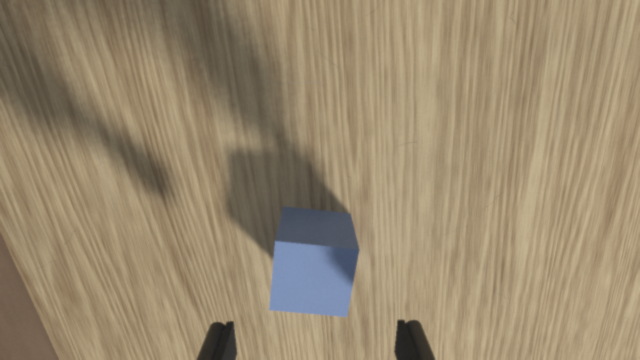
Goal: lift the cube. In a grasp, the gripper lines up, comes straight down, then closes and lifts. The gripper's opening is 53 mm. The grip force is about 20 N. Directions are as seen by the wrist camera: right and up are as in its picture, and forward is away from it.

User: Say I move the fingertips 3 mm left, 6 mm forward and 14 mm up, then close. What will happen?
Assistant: The fingers miss it, and close on air.
